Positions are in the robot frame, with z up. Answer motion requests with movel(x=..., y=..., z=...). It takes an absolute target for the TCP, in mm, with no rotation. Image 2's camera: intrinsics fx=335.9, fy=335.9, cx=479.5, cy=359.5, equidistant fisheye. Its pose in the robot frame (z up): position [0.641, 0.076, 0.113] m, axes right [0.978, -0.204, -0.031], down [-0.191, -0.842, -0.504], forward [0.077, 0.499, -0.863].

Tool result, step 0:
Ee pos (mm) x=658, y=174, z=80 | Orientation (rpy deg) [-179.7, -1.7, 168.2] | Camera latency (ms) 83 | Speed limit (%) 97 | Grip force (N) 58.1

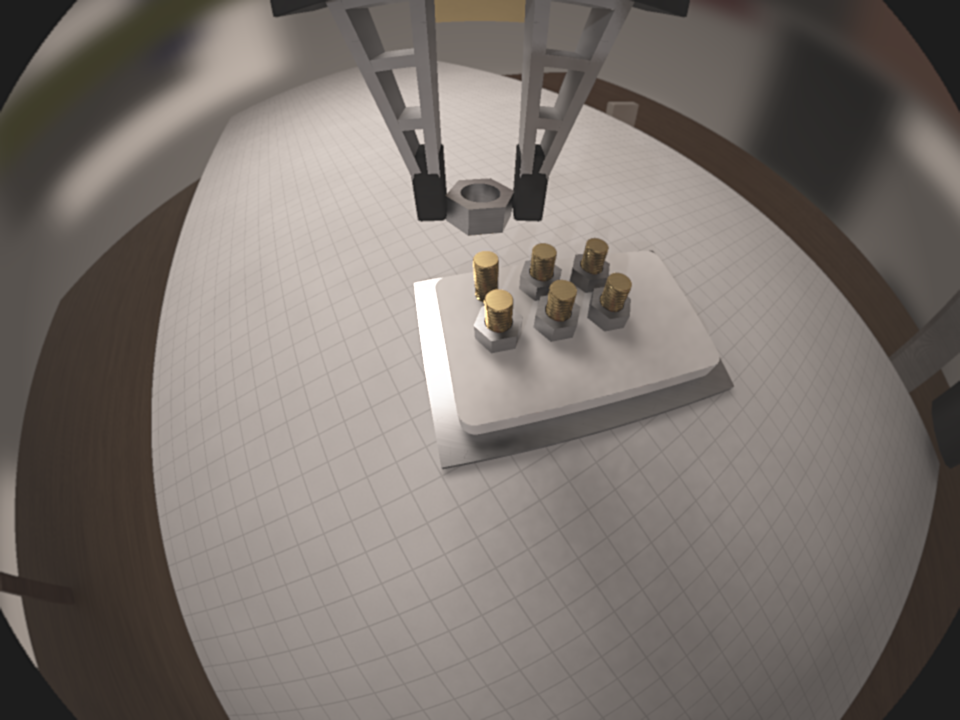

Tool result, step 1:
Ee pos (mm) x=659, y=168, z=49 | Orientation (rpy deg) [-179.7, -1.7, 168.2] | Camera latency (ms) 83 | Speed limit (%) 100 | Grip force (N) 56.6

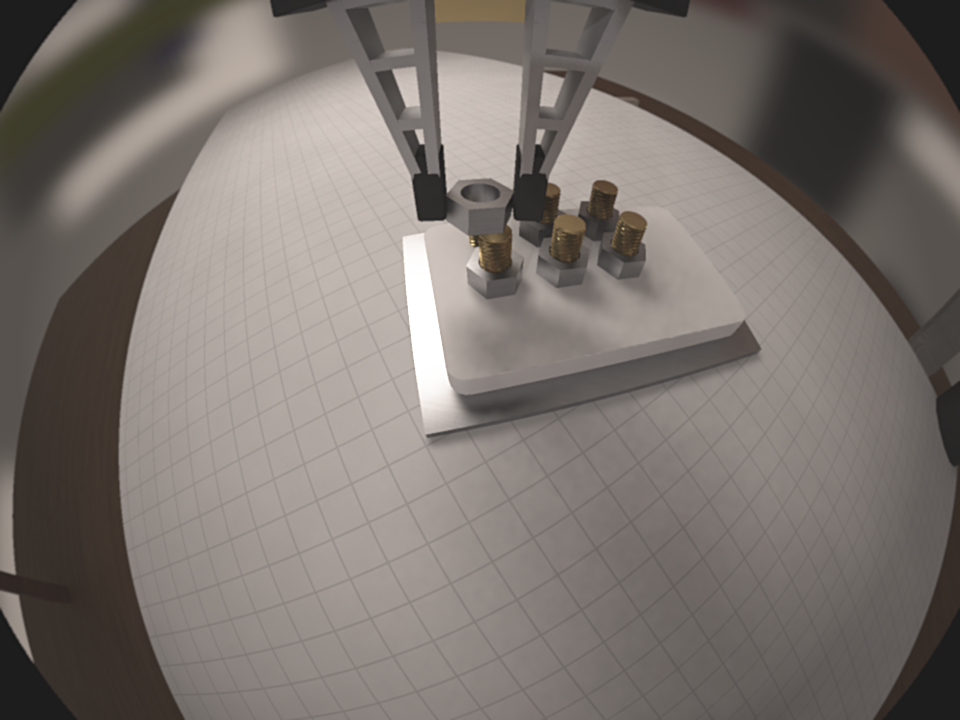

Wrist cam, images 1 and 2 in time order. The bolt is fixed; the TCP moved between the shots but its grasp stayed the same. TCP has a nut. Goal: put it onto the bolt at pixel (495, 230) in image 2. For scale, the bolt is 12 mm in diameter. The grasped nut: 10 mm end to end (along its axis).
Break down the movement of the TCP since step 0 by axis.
x=1, y=-6, z=-31
